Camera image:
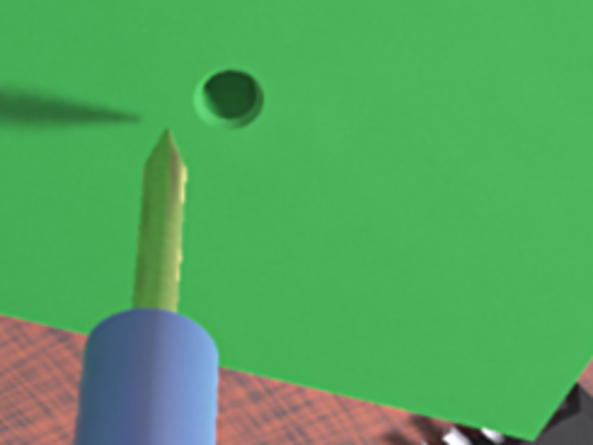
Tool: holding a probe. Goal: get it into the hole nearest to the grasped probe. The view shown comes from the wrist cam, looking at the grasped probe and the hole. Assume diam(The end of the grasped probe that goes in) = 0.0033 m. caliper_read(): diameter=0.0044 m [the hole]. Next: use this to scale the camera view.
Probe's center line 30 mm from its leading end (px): [147, 405]
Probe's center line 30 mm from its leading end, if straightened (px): [153, 405]
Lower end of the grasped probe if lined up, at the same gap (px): [228, 109]
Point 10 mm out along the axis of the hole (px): [227, 181]
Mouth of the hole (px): [228, 99]

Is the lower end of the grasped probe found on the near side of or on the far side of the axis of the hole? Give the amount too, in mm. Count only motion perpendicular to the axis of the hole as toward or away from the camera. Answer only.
Far side, 2 mm

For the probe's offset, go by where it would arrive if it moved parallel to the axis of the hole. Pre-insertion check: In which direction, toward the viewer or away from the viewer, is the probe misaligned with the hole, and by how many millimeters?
Away from the viewer, 2 mm
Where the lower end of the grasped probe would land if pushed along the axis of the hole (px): [167, 121]
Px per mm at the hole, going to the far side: 11.2
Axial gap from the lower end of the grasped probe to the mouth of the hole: 1 mm
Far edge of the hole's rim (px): [227, 123]
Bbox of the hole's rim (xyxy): [201, 74, 256, 123]
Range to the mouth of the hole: 12.5 cm

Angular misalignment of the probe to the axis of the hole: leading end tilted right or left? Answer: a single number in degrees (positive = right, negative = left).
1

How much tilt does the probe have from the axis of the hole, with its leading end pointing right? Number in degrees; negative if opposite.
1
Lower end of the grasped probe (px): [167, 131]
